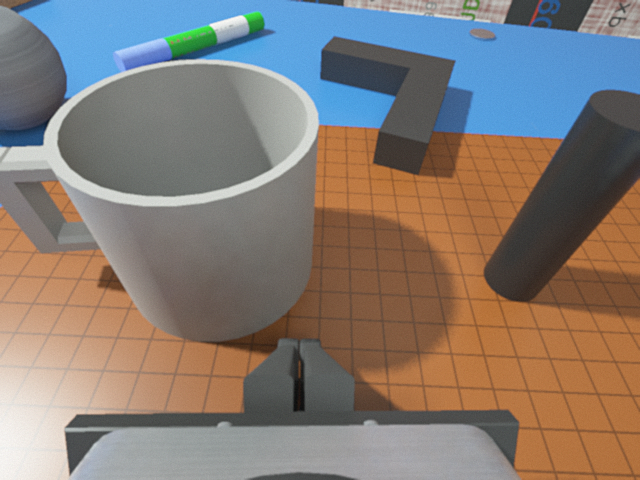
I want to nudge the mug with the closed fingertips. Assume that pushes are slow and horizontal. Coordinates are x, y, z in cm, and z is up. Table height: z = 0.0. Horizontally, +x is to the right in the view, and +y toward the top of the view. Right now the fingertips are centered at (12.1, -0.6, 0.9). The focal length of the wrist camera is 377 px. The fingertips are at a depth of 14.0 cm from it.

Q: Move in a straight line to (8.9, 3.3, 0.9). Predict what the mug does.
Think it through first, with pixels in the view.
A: The push goes from (299, 363) to (228, 275).
In the view, it goes mostly up.
The center of mass is at (198, 214). Projected to the push's height, it's at (208, 248).
The push's line passes through the center of mass.
Pushing up, through the center of mass, slides it with almost no turn.
Answer: It slides along with almost no turn.
